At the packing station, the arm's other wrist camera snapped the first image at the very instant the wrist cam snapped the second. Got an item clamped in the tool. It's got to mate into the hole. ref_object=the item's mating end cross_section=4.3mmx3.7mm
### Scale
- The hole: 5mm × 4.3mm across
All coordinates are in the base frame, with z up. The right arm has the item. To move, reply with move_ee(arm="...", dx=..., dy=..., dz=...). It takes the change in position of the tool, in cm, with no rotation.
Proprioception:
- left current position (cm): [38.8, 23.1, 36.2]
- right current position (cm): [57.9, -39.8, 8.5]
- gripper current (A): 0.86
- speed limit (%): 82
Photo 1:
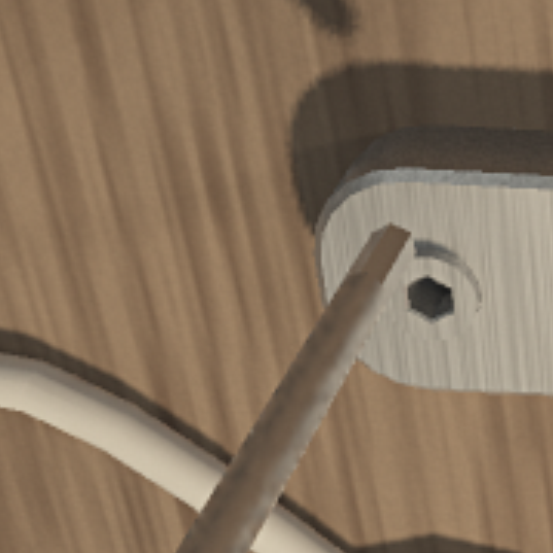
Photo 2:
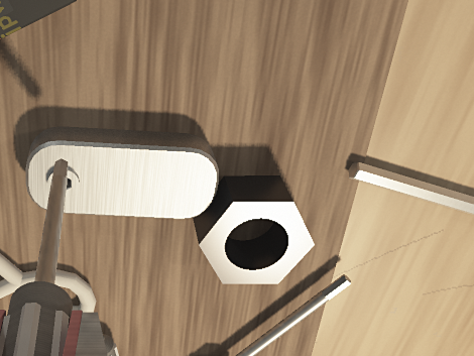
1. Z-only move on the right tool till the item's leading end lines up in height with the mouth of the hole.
move_ee(arm="right", dx=0.0, dy=0.0, dz=-0.8)
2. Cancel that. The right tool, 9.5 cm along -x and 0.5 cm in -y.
move_ee(arm="right", dx=-9.5, dy=-0.5, dz=0.0)
